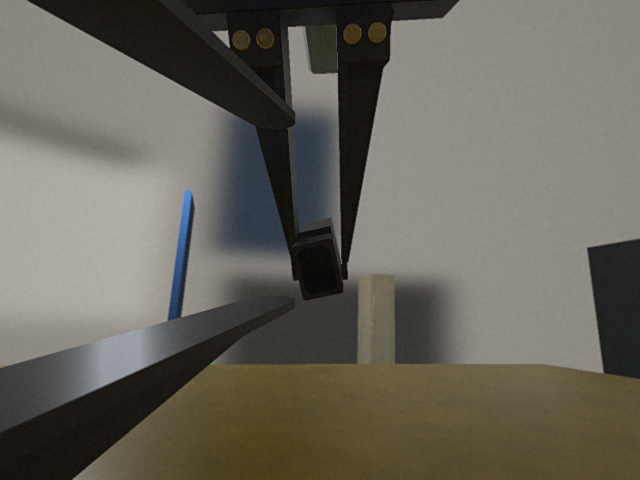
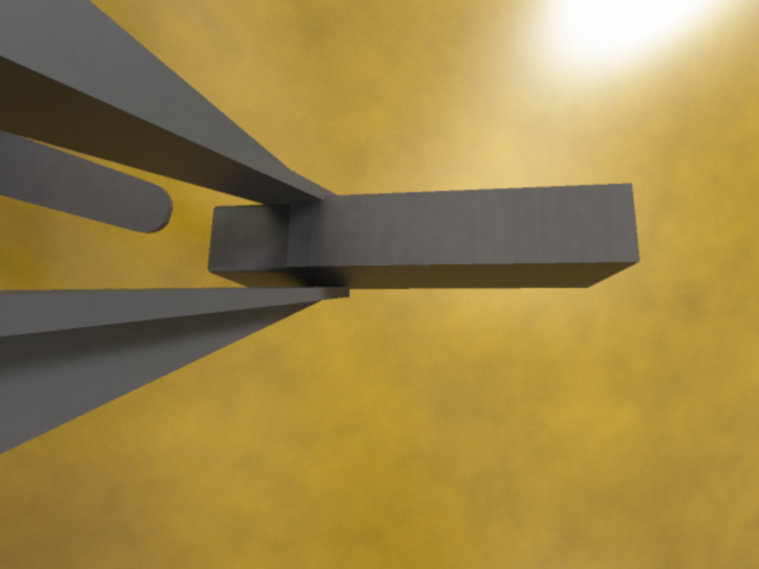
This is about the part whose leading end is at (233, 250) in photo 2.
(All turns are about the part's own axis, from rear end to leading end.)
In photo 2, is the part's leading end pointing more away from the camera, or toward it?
Away
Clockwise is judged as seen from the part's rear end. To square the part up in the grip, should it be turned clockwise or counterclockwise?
Counterclockwise
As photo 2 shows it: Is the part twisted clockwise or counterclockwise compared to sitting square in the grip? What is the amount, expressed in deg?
Clockwise, 11°
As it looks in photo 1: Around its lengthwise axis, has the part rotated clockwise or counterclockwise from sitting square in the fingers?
Counterclockwise
